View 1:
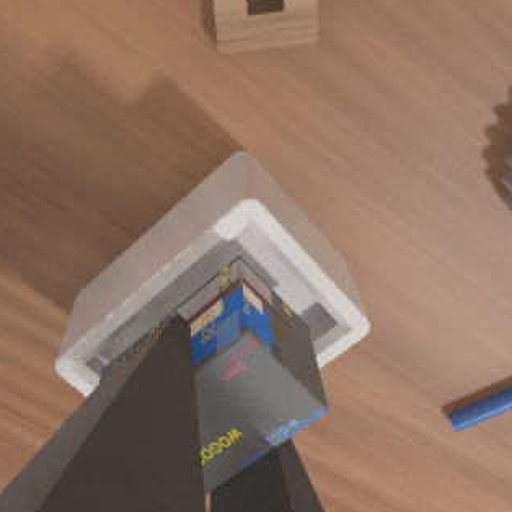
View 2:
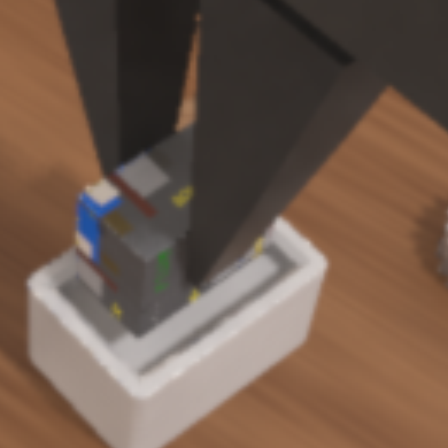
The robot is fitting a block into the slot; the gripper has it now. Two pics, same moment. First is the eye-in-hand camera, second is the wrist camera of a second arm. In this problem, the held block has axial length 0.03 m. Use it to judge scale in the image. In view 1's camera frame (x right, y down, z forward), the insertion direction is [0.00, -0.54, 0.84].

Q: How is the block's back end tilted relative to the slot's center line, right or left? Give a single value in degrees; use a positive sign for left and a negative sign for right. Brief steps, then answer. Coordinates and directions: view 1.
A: Leading end at (203, 347)
20 mm back along its center line: (203, 403)
If it were straight, that would be at (203, 403)
The difference has a component of 0.0 px right
At about 5.4 px/mm, that's 0.0 / 5.4 = 0.0 mm
Its back end leans asin(0.0 / 20) = 0° that way
Answer: 0

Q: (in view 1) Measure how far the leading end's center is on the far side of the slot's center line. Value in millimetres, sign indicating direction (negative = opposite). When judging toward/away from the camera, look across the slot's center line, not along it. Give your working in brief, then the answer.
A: View 1: leading end at (203, 347), slot at (209, 349)
View 2: leading end at (172, 263), slot at (177, 271)
Let g be the gap along the axis, d the offset away from view 1's camera, and s the offset to the right in view 1
s ≈ -1.3 mm
In view 1 it looks -0.4 mm out along the axis: 0.52 g + 0.85 d + 0.01 s = -0.4
In view 2 it looks 1.7 mm out along the axis: 0.57 g - 0.82 d + 0.08 s = 1.7
Solving: g = 1.3 mm, d = -1.3 mm
Answer: -1.3
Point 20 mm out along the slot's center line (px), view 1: (210, 404)
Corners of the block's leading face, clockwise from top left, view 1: (102, 368), (239, 254), (308, 325), (172, 427)
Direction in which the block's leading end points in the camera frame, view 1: [0.00, -0.54, 0.84]
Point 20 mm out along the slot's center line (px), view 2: (185, 218)
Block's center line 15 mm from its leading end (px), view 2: (177, 223)
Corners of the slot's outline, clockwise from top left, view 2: (55, 283), (211, 179), (299, 260), (141, 372)
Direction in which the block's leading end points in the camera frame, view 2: [0.01, 0.54, 0.84]
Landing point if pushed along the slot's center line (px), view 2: (172, 266)
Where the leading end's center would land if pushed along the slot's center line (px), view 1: (203, 343)
